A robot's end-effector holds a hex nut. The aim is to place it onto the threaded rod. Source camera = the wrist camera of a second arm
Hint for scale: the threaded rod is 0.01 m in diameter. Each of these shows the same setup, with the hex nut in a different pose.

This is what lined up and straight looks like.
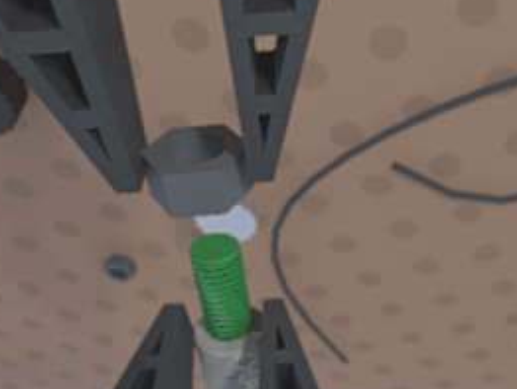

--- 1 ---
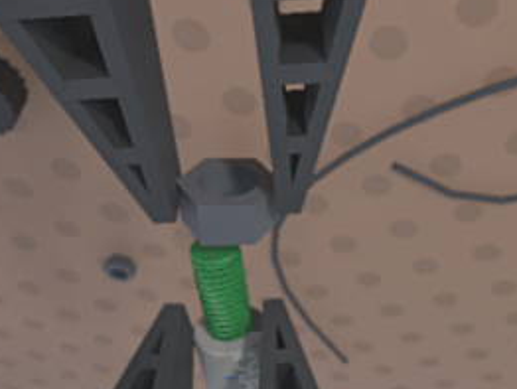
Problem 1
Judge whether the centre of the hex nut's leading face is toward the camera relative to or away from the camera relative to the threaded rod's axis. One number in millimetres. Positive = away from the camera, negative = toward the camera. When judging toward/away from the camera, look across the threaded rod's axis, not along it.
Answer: 0.6

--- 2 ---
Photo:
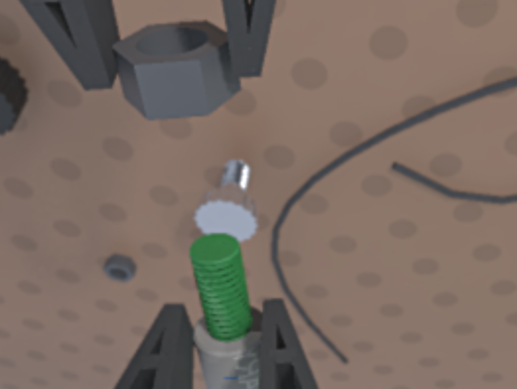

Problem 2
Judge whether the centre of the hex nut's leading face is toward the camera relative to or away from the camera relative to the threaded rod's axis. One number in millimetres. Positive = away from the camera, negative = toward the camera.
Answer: 0.0
